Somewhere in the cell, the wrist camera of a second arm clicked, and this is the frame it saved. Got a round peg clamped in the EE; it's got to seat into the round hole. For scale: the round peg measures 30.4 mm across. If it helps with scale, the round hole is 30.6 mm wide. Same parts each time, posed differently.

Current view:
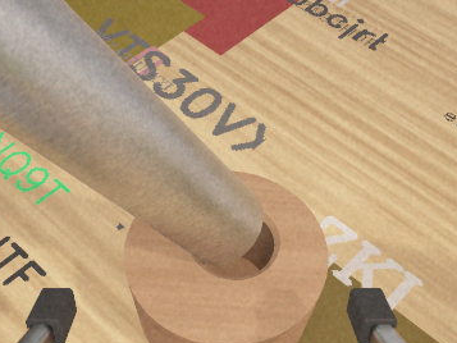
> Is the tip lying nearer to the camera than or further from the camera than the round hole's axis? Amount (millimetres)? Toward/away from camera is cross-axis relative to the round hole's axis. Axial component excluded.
0.0 mm
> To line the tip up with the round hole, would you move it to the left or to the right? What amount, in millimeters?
right, 3.6 mm
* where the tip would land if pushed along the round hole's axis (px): (224, 238)

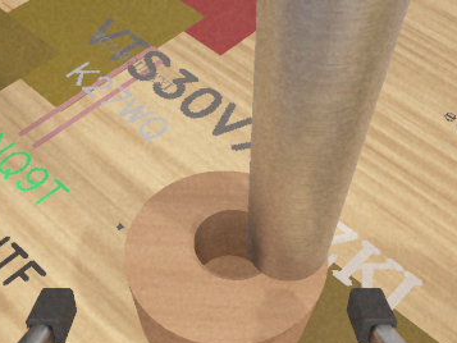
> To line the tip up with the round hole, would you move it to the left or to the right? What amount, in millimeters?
left, 19.8 mm
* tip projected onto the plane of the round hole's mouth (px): (286, 246)
